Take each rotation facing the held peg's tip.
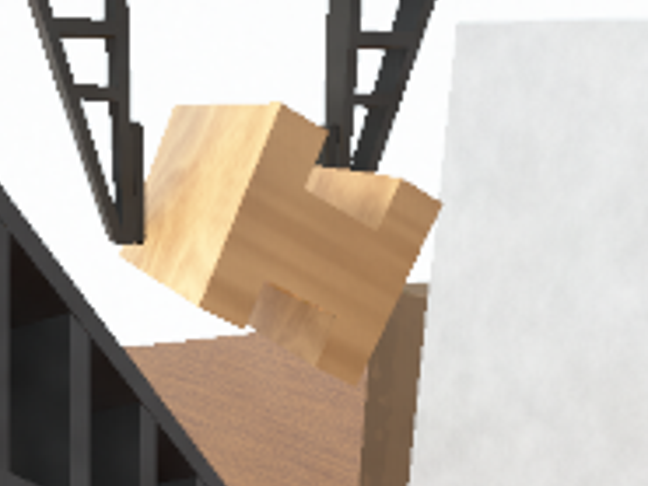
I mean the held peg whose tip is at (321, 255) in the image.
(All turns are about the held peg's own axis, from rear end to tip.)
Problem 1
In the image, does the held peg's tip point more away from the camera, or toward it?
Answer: Toward

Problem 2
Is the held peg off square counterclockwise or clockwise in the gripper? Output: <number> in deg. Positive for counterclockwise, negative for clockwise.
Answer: -25
